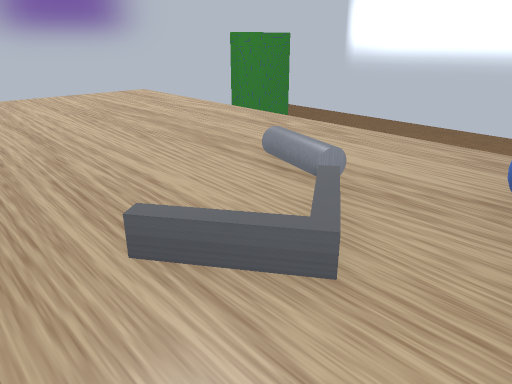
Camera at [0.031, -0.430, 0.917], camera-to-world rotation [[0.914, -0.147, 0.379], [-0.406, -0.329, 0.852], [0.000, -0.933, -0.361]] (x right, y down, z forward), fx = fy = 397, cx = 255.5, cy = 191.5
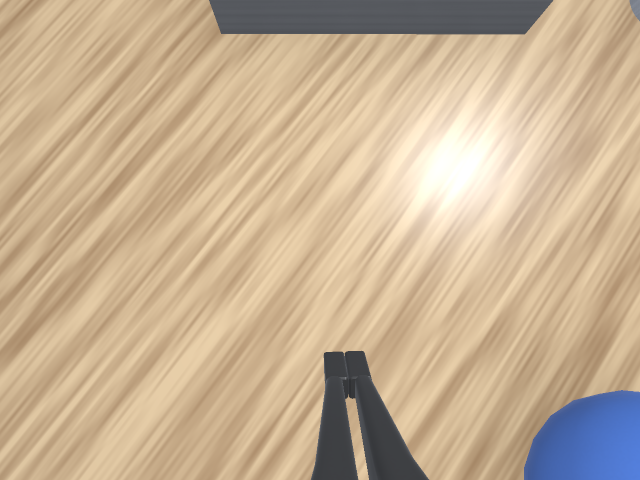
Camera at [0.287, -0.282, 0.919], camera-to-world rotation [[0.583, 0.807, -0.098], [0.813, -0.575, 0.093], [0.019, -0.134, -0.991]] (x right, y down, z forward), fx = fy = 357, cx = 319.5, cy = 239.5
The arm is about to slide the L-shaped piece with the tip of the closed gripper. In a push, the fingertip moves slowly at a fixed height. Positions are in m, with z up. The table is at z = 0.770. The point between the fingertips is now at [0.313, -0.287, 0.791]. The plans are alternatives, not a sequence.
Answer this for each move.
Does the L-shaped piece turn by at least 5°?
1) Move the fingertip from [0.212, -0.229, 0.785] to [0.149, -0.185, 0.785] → No.
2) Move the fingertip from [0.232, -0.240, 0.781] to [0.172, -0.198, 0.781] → No.
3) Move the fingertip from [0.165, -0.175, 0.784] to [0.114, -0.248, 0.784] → No.
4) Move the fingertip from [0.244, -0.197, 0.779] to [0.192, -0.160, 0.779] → Yes.
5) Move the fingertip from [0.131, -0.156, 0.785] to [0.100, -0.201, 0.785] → Yes.
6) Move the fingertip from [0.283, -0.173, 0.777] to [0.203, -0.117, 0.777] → Yes.
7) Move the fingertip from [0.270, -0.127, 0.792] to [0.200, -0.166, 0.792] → Yes.
